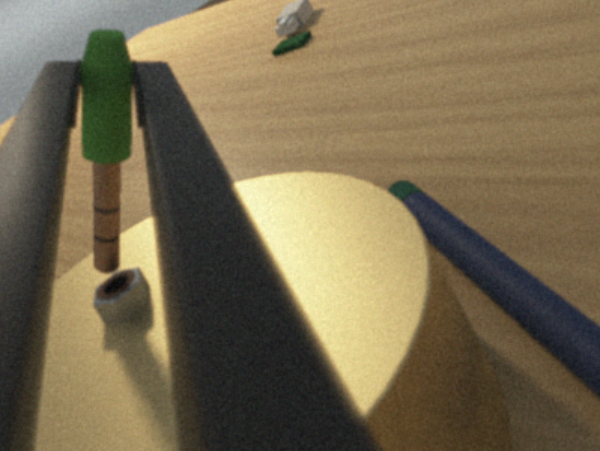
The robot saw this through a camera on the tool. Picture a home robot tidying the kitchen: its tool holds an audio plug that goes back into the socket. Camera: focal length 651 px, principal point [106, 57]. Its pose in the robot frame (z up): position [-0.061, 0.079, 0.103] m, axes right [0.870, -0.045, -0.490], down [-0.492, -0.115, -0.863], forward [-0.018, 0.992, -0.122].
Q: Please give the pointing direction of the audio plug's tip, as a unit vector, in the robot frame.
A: [-0.48, 0.18, -0.86]
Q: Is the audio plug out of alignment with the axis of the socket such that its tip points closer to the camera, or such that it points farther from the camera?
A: farther
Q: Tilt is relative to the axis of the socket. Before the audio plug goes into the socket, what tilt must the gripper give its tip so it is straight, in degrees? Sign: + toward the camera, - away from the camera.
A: +17°
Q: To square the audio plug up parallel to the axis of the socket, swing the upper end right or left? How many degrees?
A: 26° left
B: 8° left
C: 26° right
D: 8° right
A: A
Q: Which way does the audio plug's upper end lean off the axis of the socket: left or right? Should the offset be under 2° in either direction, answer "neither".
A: right
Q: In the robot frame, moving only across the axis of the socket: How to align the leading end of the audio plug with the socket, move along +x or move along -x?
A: +x
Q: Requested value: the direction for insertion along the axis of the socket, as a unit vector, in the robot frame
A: [0.00, 0.00, -1.00]
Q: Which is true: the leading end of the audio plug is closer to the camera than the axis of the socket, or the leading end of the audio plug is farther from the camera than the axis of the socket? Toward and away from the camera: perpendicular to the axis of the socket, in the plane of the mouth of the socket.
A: farther
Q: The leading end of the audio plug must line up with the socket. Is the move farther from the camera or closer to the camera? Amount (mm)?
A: 4.7 mm closer
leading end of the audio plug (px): [106, 268]
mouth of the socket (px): [115, 284]
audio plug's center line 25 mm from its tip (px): [106, 173]
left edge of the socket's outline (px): [103, 292]
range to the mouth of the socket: 15.9 cm
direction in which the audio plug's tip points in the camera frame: [0.00, 0.96, 0.29]
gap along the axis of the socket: 2.5 mm
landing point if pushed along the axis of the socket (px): [111, 277]
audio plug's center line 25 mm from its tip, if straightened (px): [54, 179]
